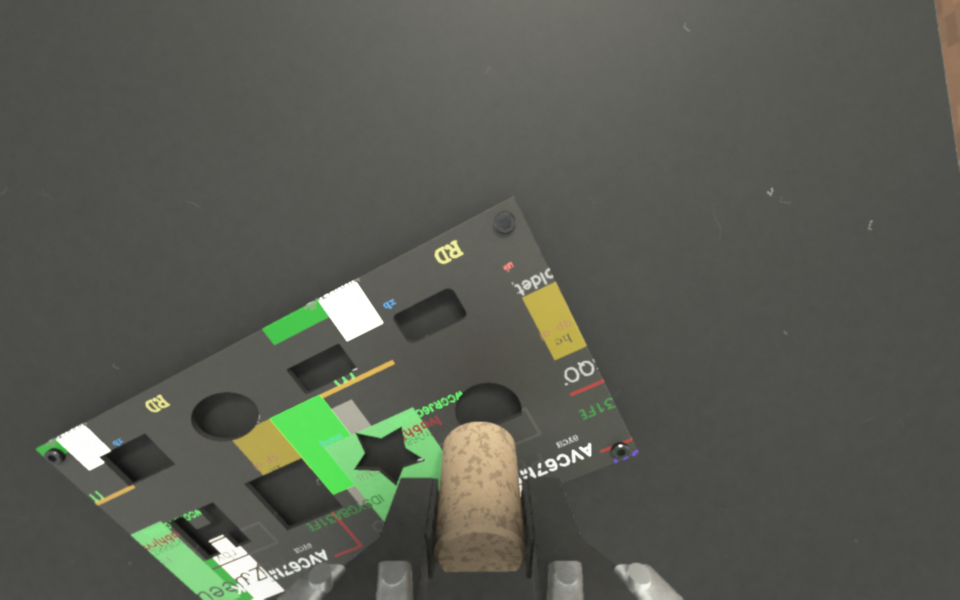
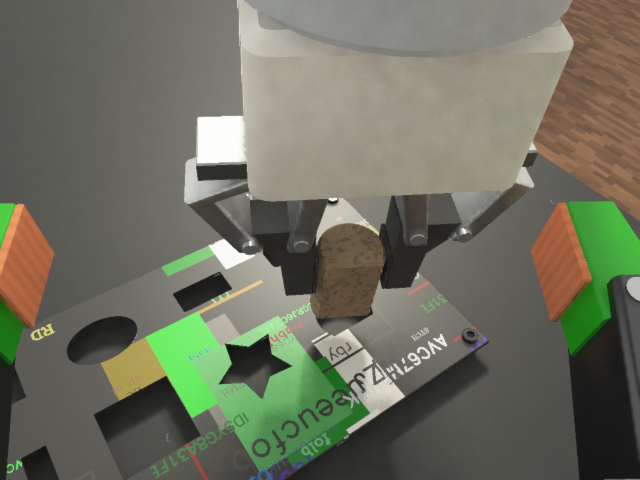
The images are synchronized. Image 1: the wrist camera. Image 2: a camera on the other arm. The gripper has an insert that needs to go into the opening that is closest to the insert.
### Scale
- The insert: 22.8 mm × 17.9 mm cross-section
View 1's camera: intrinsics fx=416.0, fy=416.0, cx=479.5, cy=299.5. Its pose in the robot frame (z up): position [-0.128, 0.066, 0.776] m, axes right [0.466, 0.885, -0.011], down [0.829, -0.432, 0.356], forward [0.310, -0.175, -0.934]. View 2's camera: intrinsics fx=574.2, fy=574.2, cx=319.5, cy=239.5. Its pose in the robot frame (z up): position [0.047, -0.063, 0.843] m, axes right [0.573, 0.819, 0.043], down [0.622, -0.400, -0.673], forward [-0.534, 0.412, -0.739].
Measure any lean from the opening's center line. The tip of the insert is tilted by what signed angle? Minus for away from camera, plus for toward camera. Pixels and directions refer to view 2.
-6.1°

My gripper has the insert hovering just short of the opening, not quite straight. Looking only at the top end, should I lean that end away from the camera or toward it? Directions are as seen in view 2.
Away from the camera.

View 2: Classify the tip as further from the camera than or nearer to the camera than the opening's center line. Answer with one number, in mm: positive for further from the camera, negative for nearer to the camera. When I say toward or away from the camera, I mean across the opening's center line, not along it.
-4.6

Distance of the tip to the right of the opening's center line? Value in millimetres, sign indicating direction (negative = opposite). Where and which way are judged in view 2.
-1.9

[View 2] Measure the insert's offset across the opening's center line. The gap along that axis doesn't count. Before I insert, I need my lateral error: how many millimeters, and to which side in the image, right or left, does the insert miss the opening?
1.9 mm, left

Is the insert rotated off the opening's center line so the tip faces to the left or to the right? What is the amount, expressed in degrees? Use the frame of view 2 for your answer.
2.8 deg left

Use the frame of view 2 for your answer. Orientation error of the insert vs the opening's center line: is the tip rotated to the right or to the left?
left

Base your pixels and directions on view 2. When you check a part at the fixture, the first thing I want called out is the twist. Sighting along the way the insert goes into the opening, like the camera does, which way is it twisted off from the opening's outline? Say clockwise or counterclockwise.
clockwise

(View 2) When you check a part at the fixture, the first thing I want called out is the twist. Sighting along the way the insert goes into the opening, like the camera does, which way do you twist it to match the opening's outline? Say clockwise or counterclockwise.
counterclockwise
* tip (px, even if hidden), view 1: (479, 446)
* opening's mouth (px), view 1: (488, 411)
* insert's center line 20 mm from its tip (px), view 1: (479, 502)
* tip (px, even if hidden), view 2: (340, 303)
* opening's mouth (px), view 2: (344, 313)
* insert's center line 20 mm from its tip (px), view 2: (346, 274)
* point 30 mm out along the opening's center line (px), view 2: (350, 264)
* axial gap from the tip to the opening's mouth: 12.7 mm
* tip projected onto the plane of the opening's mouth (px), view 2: (338, 322)
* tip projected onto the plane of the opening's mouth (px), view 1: (479, 421)

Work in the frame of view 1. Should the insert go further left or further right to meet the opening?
right

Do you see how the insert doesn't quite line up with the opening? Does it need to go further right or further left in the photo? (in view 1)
It needs to go further right.
